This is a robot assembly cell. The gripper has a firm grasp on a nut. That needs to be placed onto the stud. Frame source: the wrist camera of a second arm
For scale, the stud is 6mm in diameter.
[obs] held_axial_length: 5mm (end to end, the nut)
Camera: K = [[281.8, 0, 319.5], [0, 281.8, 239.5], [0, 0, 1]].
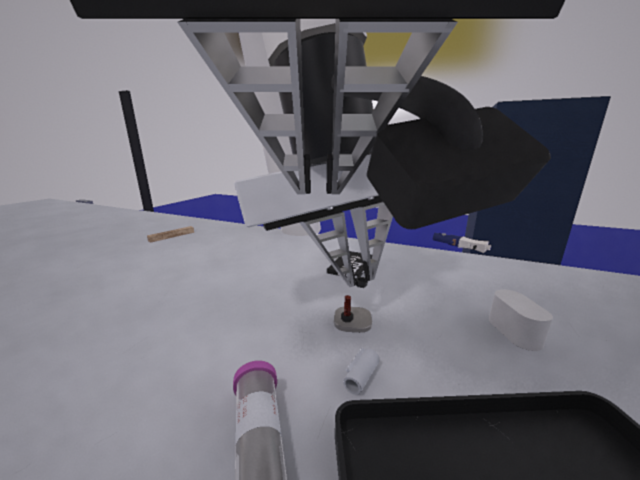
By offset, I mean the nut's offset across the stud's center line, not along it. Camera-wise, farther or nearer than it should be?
Farther
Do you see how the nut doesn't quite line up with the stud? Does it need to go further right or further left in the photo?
It needs to go further left.
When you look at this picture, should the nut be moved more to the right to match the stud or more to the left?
left
